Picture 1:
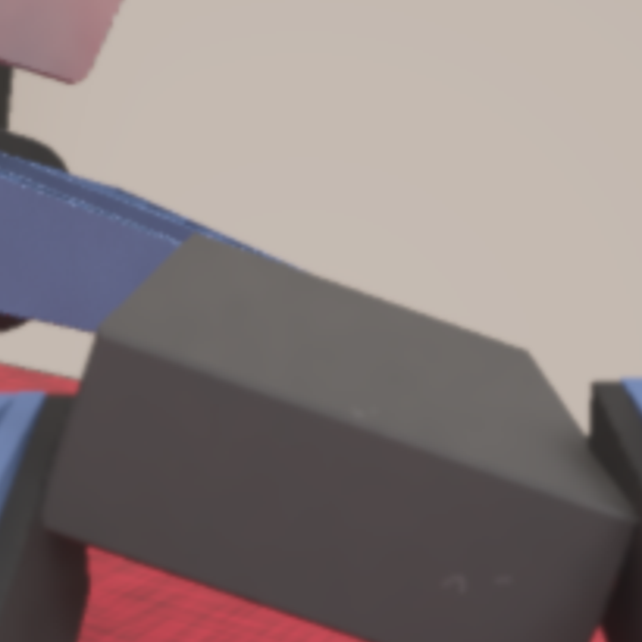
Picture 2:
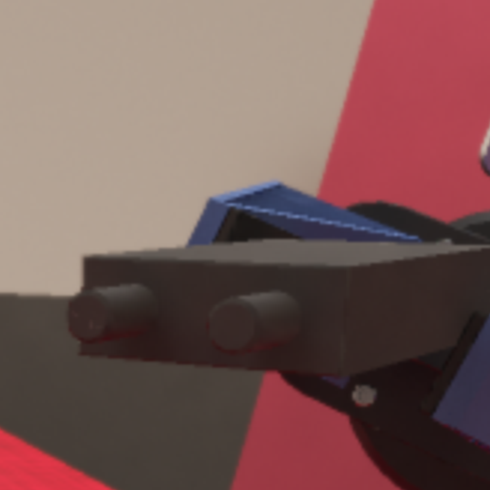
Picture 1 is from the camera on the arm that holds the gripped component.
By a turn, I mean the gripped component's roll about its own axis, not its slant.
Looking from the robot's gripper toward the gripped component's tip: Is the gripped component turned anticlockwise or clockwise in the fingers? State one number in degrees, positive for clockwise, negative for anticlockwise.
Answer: +21

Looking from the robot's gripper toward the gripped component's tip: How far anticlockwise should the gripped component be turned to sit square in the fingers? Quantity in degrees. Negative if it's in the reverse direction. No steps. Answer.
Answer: +21
